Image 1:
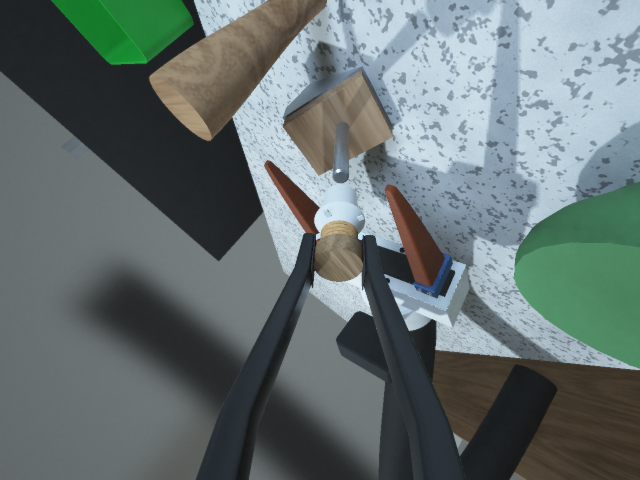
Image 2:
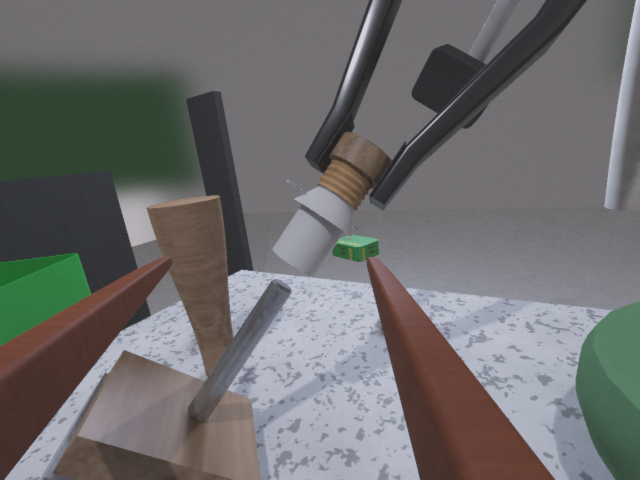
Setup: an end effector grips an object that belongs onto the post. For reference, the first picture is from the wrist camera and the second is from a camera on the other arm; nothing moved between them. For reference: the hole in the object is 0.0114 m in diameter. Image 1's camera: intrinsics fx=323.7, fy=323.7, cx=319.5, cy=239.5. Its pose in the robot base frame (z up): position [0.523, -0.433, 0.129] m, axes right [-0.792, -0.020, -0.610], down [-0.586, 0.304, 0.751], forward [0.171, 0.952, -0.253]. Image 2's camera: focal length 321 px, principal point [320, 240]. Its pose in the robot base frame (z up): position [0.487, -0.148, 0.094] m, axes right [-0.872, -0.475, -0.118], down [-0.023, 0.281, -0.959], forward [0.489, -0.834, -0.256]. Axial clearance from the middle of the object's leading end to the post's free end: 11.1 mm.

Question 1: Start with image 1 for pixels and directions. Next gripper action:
Shift the object 7.6 mm nearer to the camera. Then guide it straight on.
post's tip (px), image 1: [340, 177]
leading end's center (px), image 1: [340, 198]
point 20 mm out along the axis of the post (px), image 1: [339, 196]
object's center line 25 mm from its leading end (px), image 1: [339, 224]
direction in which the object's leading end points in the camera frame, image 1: [0.07, -0.69, 0.72]
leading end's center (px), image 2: [293, 263]
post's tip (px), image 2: [283, 284]
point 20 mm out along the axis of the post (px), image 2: [308, 246]
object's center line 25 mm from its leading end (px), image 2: [326, 213]
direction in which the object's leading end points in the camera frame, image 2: [-0.55, 0.83, 0.03]
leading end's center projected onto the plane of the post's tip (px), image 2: [278, 285]
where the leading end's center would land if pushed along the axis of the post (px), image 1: [340, 187]

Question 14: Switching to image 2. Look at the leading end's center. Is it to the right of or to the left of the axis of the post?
left

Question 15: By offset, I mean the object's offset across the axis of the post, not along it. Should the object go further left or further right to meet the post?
right

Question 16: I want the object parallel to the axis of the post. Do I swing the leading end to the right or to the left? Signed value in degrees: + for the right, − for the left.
0
